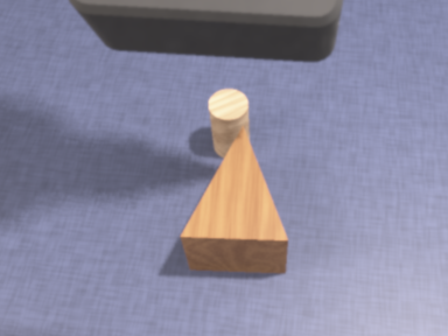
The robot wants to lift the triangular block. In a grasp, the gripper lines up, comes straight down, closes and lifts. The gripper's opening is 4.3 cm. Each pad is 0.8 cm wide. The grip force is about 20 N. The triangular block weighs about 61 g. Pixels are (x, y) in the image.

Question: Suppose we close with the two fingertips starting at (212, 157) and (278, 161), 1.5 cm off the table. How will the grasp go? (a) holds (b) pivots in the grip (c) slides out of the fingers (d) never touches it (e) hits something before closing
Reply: a
